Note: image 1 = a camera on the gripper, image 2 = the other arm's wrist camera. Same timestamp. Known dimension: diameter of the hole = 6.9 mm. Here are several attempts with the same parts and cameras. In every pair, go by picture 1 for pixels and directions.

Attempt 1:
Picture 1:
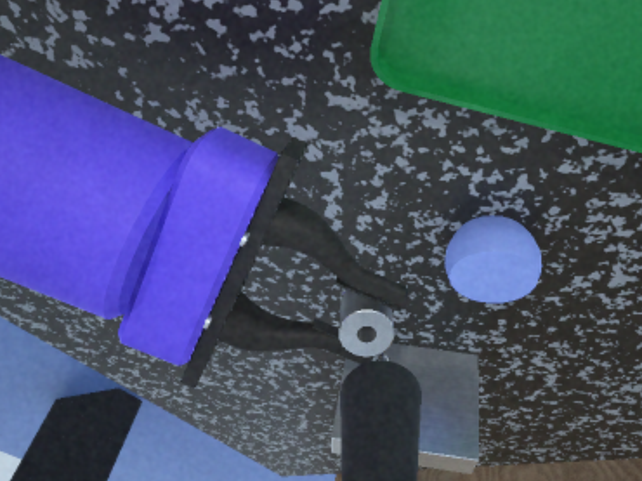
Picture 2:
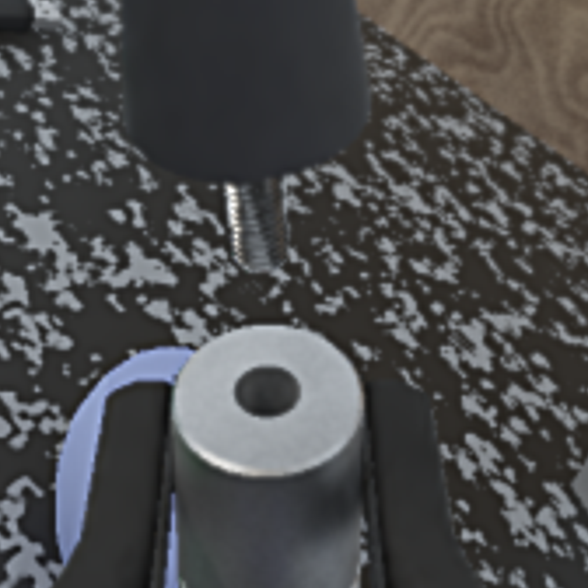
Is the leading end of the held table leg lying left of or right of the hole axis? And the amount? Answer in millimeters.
right, 4.6 mm
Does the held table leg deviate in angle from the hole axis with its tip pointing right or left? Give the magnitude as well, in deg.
right, 3°
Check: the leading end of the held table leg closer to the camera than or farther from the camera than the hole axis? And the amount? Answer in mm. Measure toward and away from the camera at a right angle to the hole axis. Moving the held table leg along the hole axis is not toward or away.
farther, 1.9 mm
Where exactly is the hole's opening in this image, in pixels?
[366, 334]

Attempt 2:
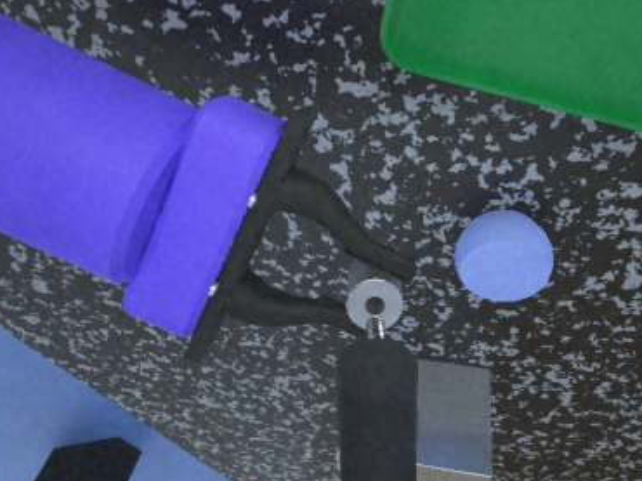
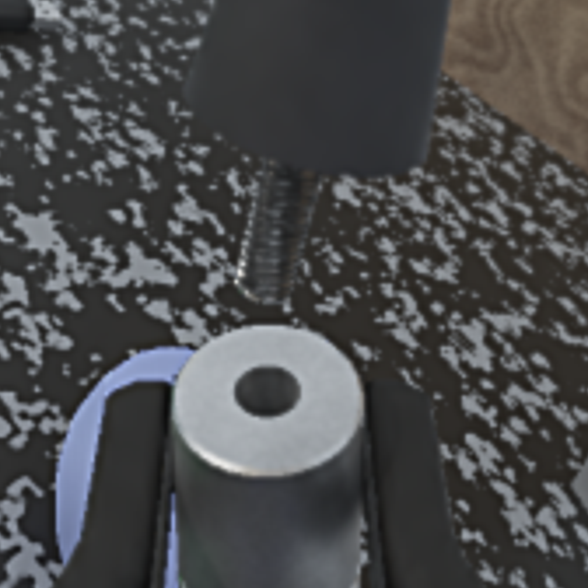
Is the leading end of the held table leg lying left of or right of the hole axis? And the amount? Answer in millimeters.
0.0 mm
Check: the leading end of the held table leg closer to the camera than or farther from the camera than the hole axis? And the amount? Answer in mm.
closer, 0.4 mm
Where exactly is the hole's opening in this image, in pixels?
[374, 305]
